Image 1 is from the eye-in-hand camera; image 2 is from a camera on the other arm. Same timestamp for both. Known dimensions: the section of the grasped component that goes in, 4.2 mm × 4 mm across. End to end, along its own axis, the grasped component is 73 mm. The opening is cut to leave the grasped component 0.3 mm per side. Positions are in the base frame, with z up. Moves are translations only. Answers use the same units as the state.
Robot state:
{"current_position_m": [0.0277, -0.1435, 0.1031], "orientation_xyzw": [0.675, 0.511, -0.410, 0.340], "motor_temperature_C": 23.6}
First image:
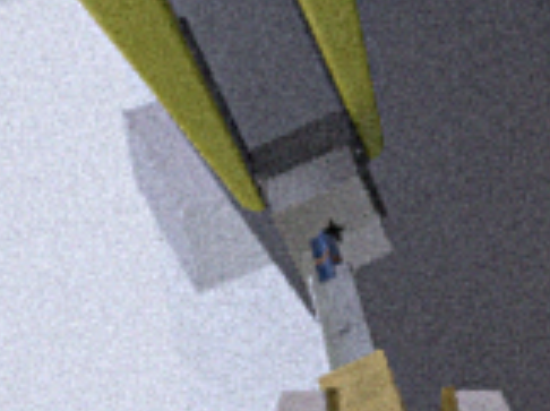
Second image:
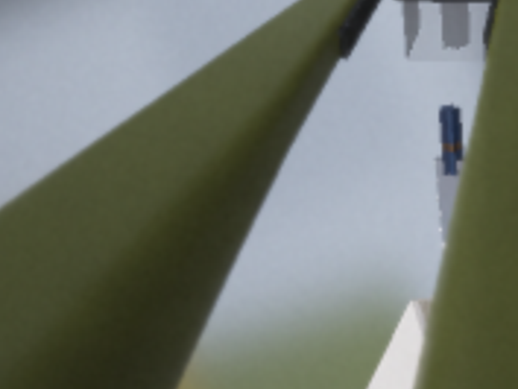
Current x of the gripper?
0.0277
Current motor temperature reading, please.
23.6 C
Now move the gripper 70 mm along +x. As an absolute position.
[0.0977, -0.1435, 0.1031]
